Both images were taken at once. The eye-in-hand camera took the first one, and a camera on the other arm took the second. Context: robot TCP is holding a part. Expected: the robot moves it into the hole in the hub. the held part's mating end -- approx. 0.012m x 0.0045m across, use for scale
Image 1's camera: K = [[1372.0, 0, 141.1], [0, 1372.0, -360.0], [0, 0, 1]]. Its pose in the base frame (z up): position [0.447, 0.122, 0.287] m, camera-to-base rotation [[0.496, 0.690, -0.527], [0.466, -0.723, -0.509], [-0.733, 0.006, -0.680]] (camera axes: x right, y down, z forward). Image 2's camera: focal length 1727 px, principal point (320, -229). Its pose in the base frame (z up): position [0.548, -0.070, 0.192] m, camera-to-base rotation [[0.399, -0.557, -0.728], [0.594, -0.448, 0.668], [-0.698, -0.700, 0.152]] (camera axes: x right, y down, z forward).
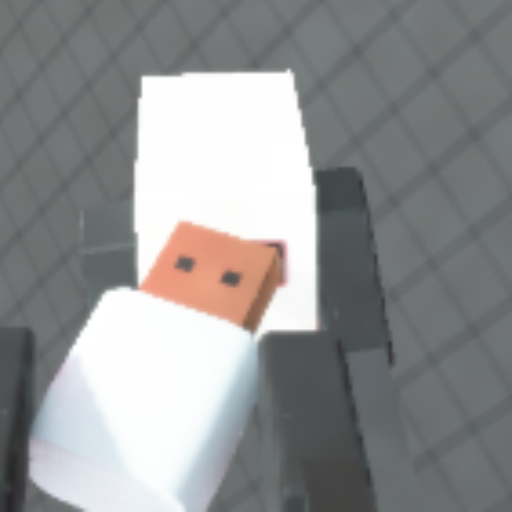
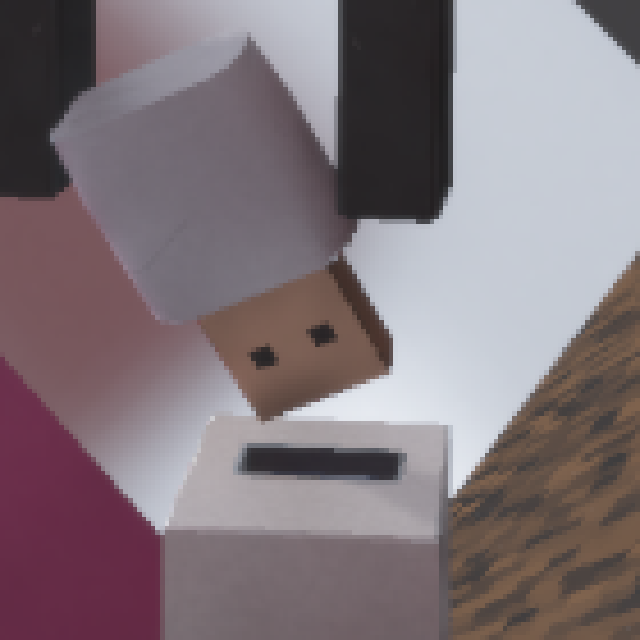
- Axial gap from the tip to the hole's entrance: 4.6 mm
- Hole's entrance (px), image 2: (320, 462)
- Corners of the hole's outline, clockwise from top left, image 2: (247, 445), (401, 452), (396, 480), (237, 473)
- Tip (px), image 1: (230, 247)
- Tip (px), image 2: (328, 382)

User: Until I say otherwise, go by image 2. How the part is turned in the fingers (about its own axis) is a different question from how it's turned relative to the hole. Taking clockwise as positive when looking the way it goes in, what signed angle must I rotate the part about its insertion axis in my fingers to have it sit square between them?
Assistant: 6°

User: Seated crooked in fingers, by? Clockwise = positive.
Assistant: -6°

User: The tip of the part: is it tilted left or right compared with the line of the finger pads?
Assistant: Right

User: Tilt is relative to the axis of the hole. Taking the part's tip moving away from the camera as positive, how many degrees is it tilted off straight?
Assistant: 14°

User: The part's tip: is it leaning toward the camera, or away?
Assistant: away
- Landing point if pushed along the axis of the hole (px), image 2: (328, 437)

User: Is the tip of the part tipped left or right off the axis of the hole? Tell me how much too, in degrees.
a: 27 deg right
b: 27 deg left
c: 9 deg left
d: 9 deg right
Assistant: a

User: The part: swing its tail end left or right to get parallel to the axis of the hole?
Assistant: Right
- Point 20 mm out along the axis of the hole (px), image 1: (237, 378)
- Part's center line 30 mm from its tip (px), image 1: (104, 489)
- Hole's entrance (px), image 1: (229, 264)
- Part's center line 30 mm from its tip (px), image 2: (149, 85)

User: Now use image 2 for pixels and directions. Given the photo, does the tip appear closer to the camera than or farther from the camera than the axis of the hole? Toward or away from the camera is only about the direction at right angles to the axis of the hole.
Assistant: Farther
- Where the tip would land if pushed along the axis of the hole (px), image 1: (228, 225)
